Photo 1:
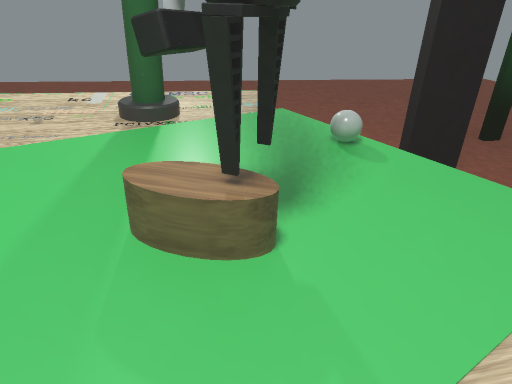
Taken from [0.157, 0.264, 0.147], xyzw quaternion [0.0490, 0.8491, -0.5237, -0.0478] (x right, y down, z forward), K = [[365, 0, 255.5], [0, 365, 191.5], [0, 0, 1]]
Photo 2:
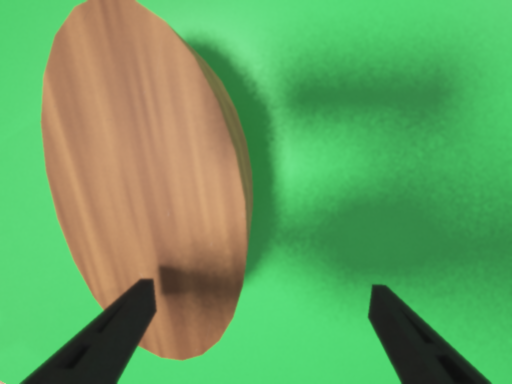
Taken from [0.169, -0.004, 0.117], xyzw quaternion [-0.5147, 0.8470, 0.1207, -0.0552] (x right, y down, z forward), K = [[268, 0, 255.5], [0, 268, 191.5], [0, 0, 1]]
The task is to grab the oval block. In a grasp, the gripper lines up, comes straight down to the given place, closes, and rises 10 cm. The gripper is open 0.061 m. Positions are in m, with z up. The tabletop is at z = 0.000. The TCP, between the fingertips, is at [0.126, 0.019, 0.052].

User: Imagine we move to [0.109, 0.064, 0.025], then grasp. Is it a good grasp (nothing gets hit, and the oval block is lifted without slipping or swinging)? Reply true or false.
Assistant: false
